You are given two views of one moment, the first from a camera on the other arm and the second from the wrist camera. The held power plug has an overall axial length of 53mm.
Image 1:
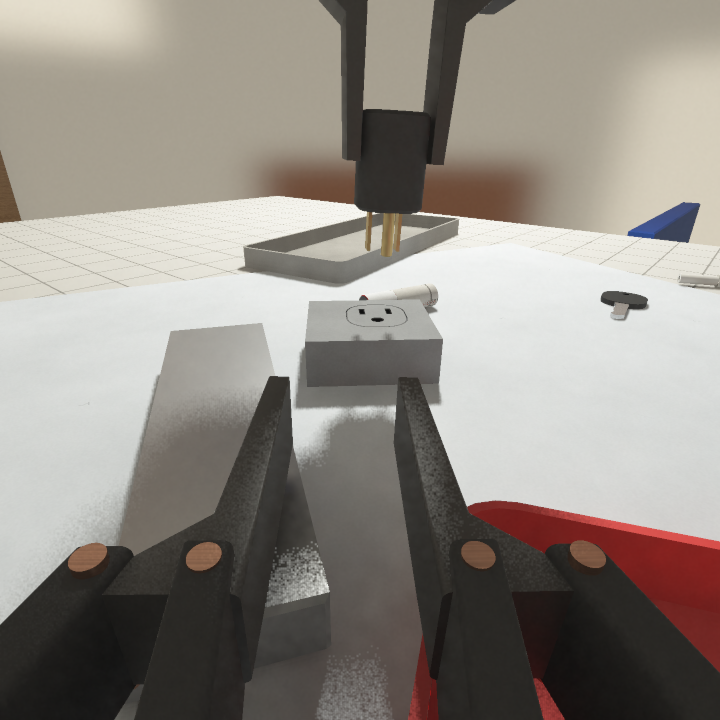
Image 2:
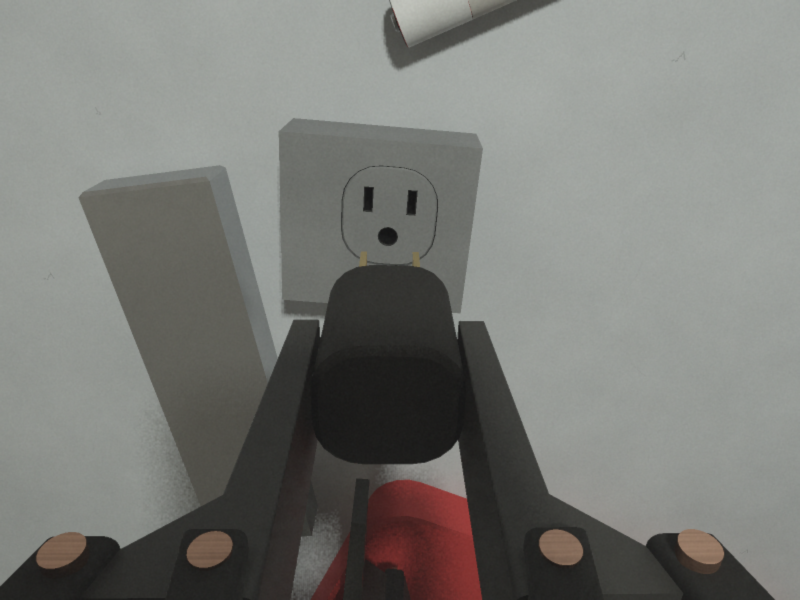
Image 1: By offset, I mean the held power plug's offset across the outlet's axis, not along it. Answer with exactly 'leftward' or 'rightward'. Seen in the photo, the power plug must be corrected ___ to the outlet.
leftward

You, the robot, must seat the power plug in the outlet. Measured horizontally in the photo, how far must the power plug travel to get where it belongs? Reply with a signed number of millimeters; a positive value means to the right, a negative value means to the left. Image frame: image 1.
-2.7 mm

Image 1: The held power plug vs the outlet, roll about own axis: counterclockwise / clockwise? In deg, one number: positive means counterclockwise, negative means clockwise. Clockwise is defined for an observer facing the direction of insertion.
3

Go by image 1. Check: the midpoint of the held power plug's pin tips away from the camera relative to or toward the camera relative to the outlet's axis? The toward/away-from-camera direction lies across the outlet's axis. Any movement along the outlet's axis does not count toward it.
toward

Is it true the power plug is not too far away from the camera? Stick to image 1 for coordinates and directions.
Yes

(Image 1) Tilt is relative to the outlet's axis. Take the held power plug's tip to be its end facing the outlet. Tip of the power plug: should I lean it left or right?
Right.
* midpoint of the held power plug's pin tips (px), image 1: (383, 252)
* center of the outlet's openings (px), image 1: (376, 315)
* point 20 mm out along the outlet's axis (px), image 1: (377, 273)
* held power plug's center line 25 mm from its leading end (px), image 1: (388, 190)
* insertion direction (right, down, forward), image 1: [-0.01, 0.90, 0.43]
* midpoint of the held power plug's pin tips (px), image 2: (389, 281)
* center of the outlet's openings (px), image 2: (389, 218)
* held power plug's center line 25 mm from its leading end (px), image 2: (389, 331)
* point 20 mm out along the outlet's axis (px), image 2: (385, 242)
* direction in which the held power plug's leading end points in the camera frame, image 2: [-0.03, -0.45, 0.89]
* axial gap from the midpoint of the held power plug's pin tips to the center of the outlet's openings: 30.5 mm
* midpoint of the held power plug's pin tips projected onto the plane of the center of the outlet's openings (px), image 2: (394, 238)
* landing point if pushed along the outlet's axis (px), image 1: (381, 319)
